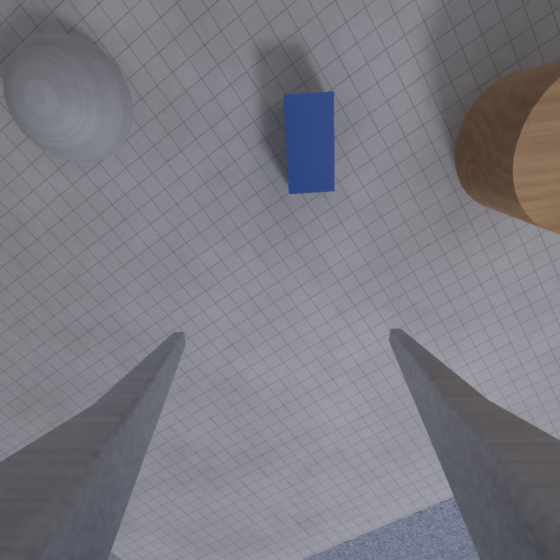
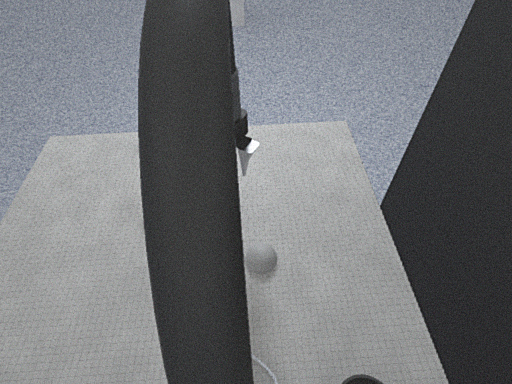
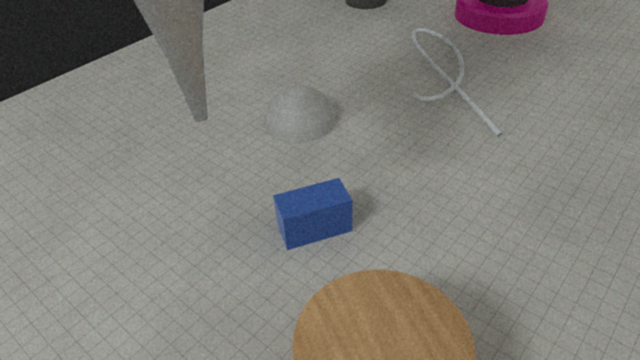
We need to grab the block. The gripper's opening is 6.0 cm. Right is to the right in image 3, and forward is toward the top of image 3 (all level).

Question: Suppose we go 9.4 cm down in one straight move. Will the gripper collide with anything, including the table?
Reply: No
